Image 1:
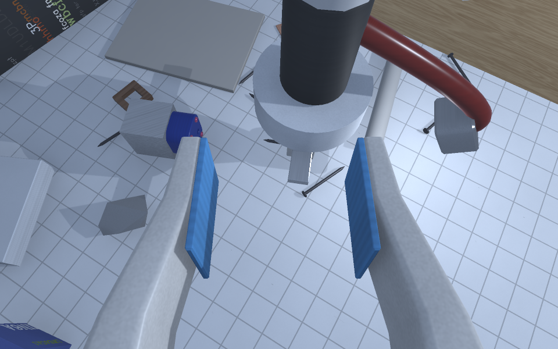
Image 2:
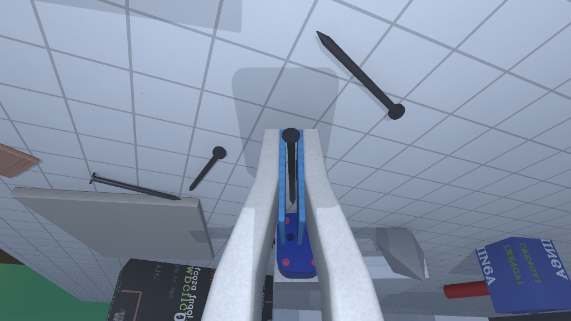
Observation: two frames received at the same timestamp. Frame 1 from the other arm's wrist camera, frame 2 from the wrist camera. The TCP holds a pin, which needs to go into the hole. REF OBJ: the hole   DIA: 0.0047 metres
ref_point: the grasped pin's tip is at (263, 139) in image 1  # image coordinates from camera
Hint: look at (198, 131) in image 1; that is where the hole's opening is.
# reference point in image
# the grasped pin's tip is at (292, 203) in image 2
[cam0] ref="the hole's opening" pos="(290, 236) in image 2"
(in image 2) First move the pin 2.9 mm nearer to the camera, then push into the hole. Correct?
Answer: No. That move goes the wrong way. Swing the pin's rear end 6.0° nearer to the camera, pivoting on its tip. Move the pin 2.9 mm further from the camera. Then push it straight in.
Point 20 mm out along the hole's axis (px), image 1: (221, 134)
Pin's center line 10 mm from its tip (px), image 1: (275, 141)
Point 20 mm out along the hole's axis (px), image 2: (290, 225)
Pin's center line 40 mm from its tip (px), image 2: (291, 143)
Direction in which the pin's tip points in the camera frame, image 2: [0.02, 0.61, 0.79]
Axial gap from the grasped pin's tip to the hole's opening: 56.2 mm
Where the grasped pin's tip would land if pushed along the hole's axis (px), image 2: (291, 241)
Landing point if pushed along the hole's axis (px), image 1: (197, 130)

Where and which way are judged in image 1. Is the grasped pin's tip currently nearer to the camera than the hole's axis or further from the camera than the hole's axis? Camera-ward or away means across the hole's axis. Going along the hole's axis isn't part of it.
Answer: Nearer
